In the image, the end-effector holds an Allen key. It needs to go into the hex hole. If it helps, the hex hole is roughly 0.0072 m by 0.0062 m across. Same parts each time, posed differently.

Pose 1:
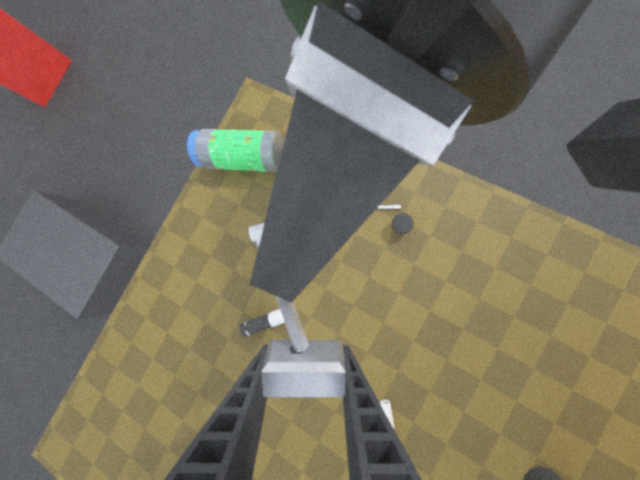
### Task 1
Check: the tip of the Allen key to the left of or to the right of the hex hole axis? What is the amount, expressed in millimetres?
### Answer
right, 2.4 mm
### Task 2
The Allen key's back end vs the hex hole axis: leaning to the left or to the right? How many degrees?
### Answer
left, 16°
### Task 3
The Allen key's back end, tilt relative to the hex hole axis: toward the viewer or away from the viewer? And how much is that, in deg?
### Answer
away, 4°
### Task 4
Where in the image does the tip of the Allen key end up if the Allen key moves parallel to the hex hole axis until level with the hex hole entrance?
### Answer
[302, 349]

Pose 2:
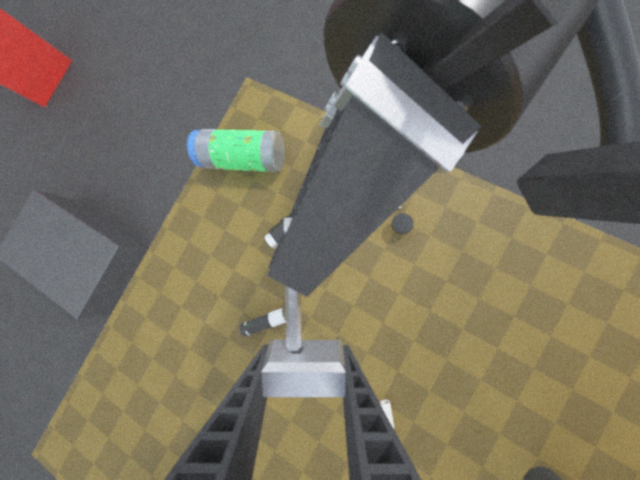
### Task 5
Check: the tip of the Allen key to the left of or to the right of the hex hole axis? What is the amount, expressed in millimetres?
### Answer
left, 1.3 mm
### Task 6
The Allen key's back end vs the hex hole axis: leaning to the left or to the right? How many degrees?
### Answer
right, 1°
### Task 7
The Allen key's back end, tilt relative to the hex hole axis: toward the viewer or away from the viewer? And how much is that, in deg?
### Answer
away, 7°
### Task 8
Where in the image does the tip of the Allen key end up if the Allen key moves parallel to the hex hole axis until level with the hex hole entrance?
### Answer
[293, 348]

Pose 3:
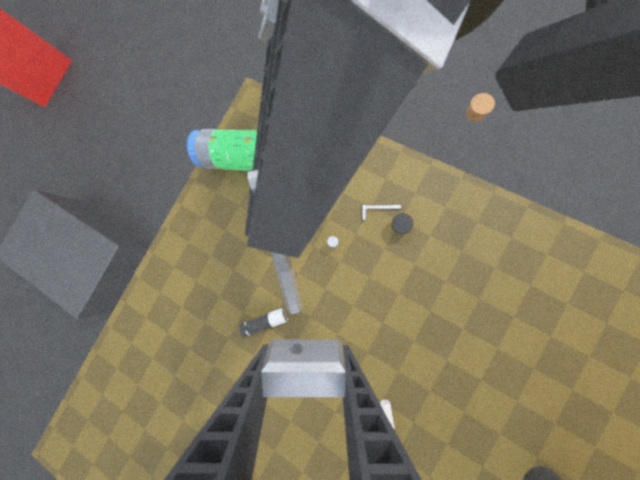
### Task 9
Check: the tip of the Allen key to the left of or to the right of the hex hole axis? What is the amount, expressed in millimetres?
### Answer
left, 0.1 mm
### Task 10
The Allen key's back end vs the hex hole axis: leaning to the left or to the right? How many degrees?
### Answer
left, 11°
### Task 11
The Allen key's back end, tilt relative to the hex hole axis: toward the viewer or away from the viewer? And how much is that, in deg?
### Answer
toward, 5°
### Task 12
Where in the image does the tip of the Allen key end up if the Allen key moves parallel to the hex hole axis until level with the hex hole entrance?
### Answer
[296, 348]

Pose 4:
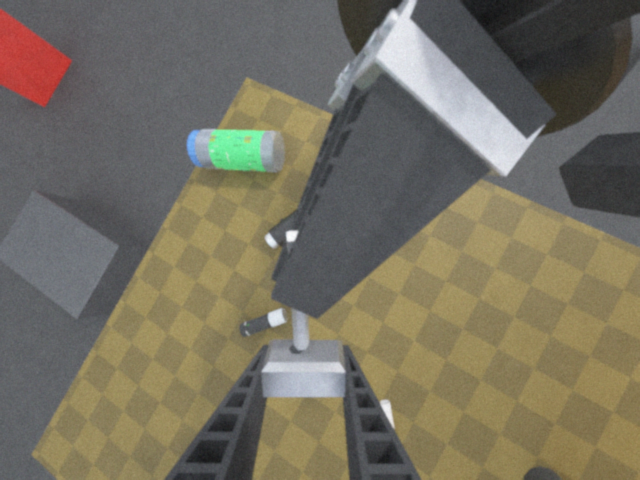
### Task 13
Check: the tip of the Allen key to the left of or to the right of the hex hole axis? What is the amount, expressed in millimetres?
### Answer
right, 2.2 mm
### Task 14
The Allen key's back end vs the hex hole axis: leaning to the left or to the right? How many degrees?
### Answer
left, 1°
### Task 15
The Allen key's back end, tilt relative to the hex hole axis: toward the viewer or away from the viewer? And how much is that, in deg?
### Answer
toward, 13°
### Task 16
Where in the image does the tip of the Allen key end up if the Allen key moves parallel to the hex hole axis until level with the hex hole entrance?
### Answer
[301, 348]

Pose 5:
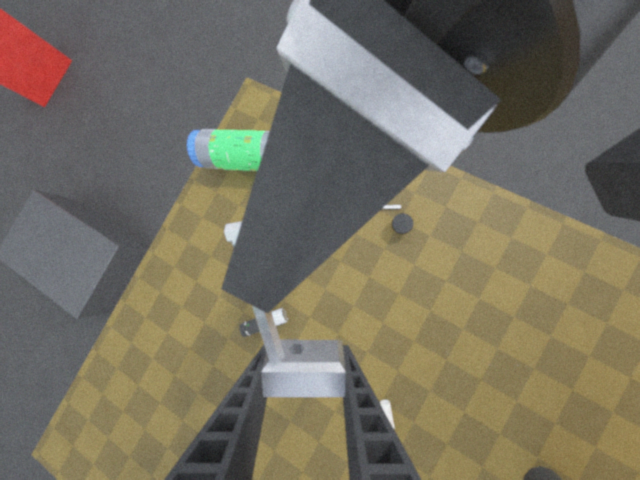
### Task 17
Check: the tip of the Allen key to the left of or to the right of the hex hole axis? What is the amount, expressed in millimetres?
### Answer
left, 8.4 mm
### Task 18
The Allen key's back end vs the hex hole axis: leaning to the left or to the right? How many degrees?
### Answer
left, 11°
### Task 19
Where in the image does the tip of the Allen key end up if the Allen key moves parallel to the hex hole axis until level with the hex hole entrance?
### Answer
[277, 365]

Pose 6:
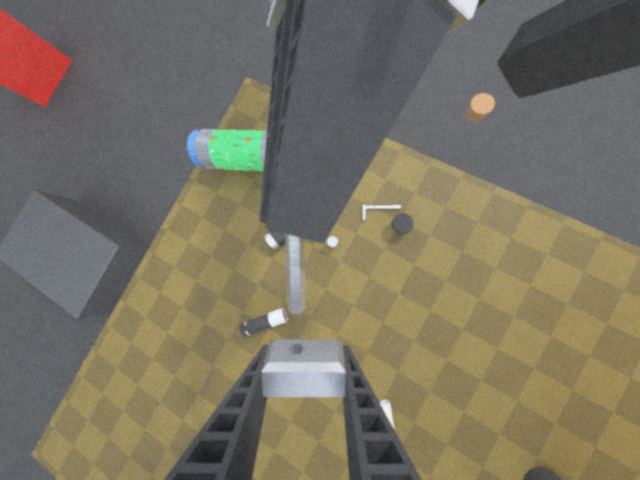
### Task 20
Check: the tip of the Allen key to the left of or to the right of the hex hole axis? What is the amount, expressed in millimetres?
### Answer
right, 0.5 mm
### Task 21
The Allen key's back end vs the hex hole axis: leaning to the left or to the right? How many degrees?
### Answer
0°
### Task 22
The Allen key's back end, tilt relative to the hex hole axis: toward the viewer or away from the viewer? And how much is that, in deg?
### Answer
away, 1°
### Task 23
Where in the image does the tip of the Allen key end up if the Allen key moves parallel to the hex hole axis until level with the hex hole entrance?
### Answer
[298, 364]

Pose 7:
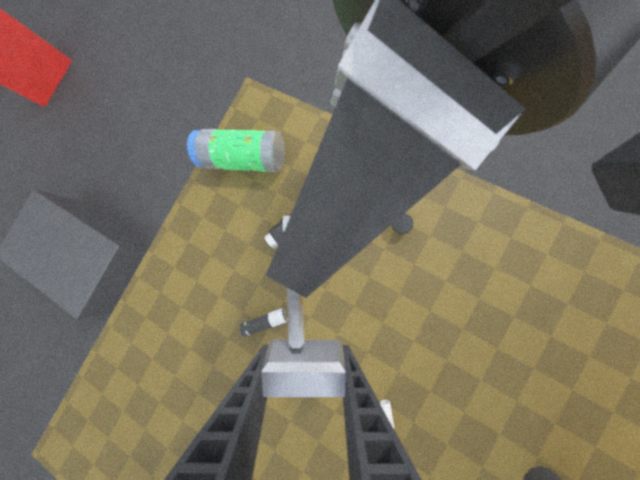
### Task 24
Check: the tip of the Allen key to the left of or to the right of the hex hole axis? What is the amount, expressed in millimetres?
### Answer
0.0 mm
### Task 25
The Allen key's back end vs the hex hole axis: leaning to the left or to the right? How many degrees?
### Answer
0°
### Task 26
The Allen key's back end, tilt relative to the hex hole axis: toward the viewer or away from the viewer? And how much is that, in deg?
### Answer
0°
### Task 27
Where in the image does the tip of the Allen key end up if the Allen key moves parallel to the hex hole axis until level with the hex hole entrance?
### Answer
[296, 348]

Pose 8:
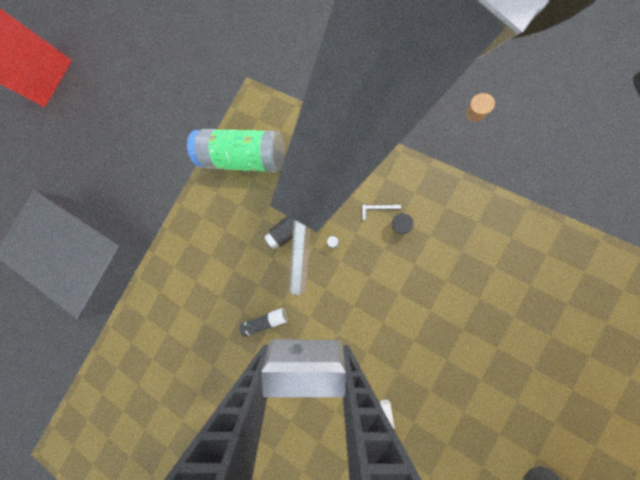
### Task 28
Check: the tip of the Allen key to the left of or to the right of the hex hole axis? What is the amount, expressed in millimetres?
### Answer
right, 1.0 mm
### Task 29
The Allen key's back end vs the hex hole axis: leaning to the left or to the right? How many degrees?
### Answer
right, 5°
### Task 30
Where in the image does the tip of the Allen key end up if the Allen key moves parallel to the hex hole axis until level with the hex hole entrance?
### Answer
[298, 351]
